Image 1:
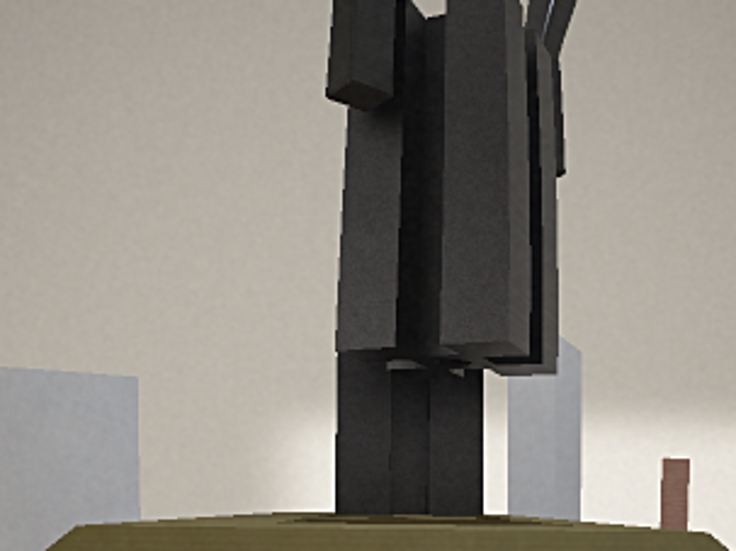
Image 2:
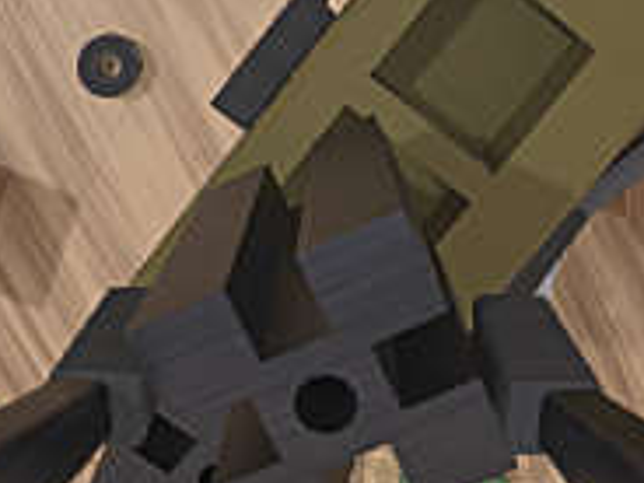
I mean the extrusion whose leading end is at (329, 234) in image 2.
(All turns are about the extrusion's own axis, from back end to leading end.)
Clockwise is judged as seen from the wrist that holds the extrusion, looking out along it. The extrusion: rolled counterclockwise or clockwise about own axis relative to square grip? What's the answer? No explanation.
counterclockwise

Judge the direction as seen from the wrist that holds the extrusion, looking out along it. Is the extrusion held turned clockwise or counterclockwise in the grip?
counterclockwise
